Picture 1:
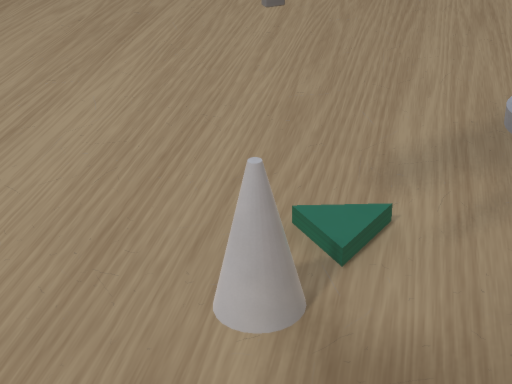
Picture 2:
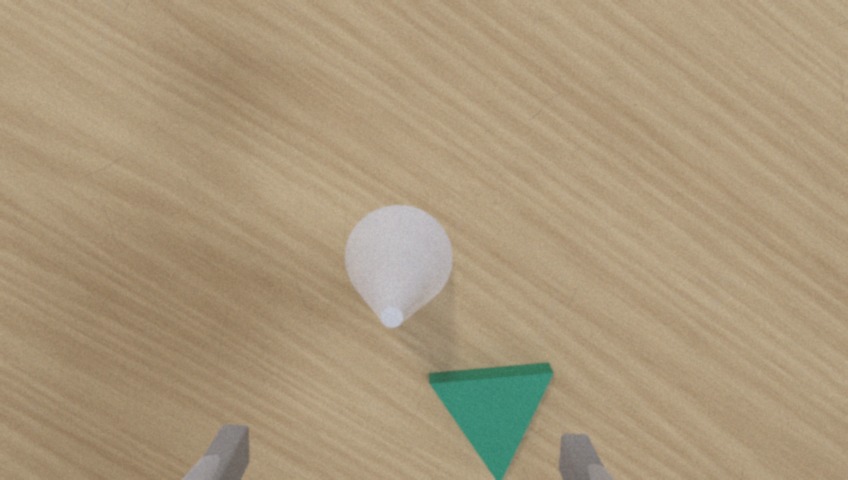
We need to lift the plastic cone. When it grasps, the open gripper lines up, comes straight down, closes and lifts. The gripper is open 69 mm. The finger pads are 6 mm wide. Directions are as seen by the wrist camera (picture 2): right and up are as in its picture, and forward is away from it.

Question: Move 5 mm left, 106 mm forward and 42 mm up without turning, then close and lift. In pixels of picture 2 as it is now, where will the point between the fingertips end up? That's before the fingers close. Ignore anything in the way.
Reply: (400, 251)

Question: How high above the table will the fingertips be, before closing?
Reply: 70 mm

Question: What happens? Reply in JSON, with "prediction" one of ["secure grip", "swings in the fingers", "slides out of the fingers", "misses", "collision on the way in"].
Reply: {"prediction": "misses"}

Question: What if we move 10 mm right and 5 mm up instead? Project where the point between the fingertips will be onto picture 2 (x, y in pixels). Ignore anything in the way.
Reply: (448, 425)

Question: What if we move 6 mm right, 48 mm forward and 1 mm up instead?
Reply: (431, 390)

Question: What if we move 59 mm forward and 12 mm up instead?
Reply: (410, 347)

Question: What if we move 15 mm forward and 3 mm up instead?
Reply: (407, 415)

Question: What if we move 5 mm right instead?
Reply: (426, 447)
